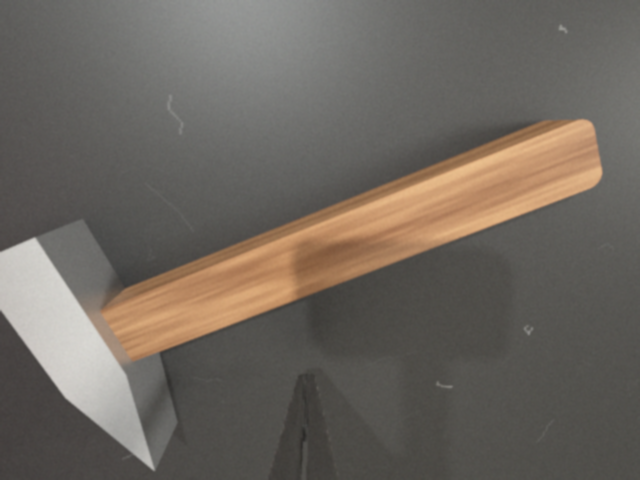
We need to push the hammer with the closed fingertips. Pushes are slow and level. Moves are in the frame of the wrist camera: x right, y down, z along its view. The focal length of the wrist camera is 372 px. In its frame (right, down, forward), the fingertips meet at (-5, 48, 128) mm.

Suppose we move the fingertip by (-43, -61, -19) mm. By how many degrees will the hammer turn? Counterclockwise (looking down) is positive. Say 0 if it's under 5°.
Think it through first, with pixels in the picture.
The push goes from (306, 379) to (159, 197).
In the picture, it goes mostly up.
The center of mass is at (116, 322).
The push's line passes right of the center of mass.
Pushing up, right of the center of mass, turns it counterclockwise.
Answer: 48
